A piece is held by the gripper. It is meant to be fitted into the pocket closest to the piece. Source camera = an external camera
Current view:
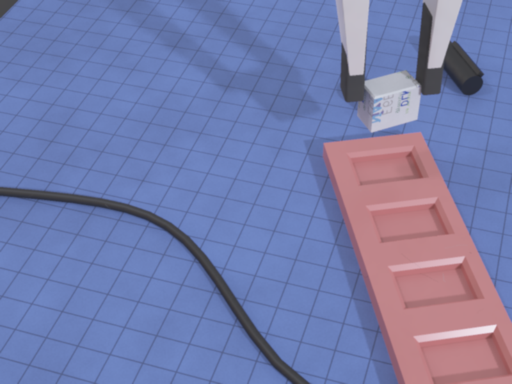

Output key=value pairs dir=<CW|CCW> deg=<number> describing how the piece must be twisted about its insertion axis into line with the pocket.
dir=CW deg=14
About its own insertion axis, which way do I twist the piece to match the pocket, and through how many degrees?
Clockwise, through 14 degrees.
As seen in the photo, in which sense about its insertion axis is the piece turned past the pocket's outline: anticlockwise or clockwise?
anticlockwise
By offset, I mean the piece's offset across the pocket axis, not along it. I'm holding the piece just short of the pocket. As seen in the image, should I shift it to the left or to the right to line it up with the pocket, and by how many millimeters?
To the right, 2.6 mm
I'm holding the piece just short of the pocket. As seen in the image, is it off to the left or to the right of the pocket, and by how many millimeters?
To the left, 2.6 mm
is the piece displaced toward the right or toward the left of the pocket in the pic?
toward the left
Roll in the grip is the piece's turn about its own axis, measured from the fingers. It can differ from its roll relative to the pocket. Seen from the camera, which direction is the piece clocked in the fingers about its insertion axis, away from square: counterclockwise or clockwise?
counterclockwise
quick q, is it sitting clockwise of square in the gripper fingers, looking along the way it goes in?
no
